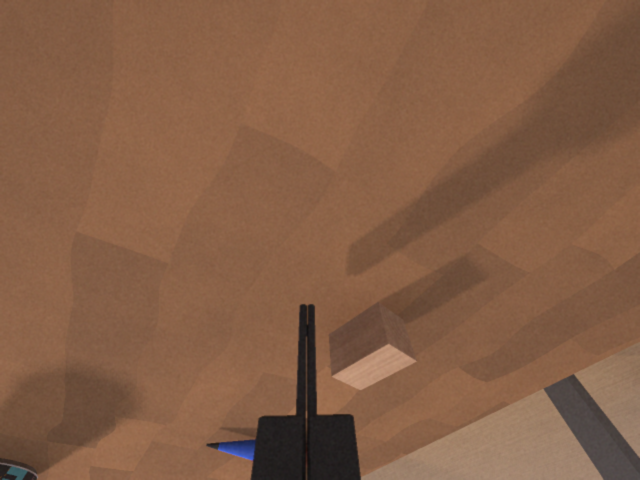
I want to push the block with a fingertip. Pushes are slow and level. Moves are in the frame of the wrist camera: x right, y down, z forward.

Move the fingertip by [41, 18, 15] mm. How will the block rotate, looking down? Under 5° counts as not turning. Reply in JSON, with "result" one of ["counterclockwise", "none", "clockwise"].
{"result": "clockwise"}
